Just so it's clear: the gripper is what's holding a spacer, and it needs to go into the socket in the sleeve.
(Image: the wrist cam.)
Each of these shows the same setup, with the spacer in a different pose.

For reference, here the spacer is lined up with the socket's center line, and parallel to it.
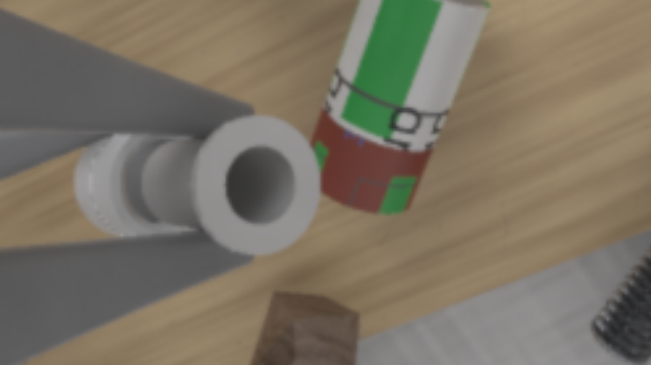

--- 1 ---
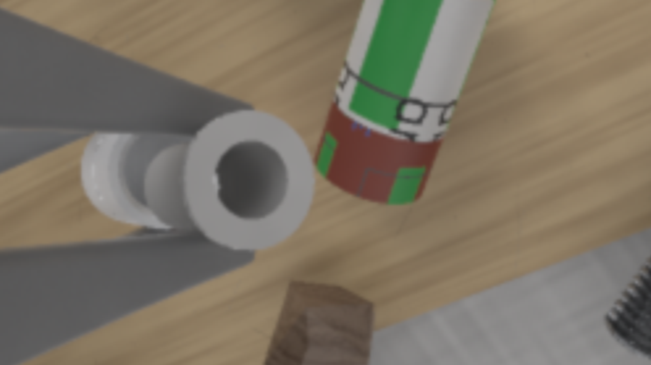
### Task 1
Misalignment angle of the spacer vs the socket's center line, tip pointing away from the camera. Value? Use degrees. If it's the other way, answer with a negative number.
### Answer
0.3
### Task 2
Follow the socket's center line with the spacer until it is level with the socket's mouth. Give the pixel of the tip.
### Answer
[168, 185]

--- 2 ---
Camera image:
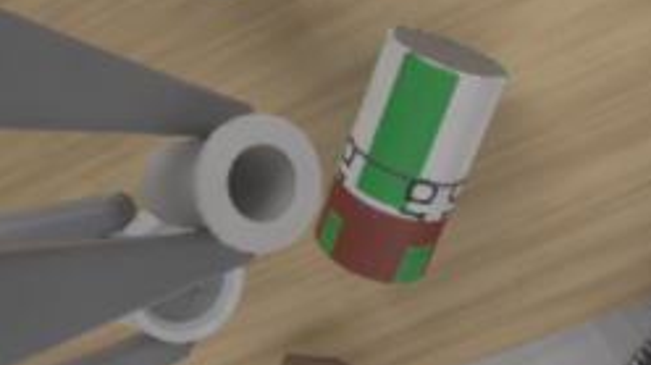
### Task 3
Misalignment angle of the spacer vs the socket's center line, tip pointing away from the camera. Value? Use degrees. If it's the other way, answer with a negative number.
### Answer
-0.6
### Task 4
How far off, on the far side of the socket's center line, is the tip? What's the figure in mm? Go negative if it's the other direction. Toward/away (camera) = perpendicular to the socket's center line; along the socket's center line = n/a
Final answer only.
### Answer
-4
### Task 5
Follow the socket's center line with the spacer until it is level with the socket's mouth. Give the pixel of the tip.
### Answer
[180, 184]

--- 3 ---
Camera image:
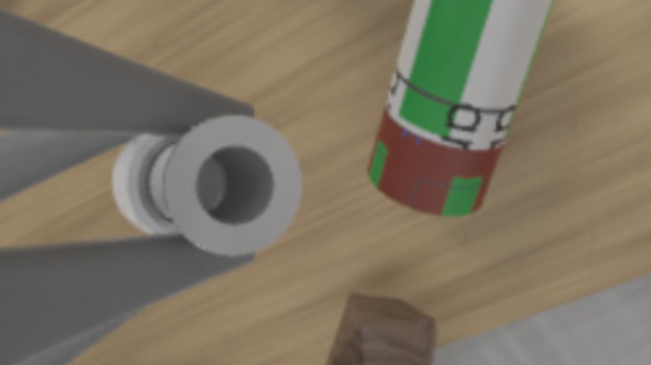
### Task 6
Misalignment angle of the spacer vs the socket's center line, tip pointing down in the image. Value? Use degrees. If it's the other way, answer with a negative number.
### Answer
0.1
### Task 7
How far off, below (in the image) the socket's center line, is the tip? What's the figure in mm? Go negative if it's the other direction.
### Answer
0
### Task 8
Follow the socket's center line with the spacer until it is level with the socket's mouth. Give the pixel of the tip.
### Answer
[191, 182]

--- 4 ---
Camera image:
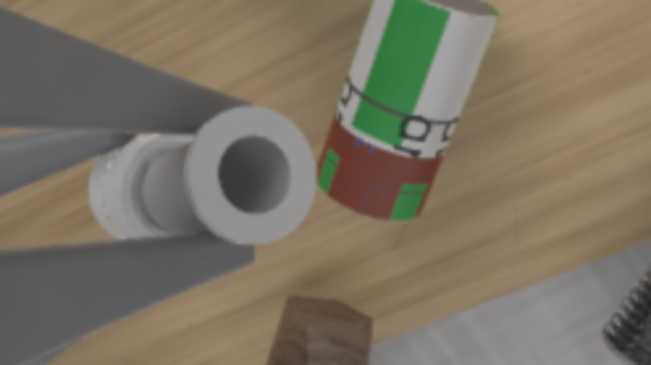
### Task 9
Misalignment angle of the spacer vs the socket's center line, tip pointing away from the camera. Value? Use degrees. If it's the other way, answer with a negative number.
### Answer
1.2
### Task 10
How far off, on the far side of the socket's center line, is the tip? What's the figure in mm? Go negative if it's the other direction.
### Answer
-2
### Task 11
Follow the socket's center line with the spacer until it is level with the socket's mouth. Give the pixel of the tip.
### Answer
[169, 189]

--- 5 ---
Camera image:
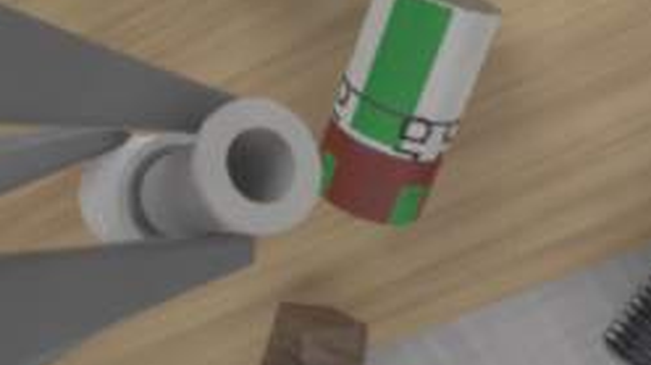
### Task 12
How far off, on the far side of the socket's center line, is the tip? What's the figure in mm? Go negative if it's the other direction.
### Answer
0
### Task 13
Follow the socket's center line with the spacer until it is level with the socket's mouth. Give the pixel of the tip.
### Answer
[179, 196]

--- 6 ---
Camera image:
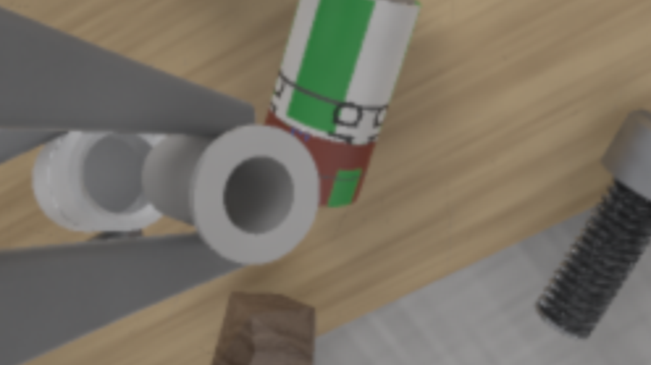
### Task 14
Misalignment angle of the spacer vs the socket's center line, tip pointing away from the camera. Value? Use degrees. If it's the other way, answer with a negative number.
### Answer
4.8
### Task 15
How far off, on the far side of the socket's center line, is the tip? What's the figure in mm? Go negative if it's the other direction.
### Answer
3
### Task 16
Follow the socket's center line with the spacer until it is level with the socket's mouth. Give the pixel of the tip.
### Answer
[139, 181]
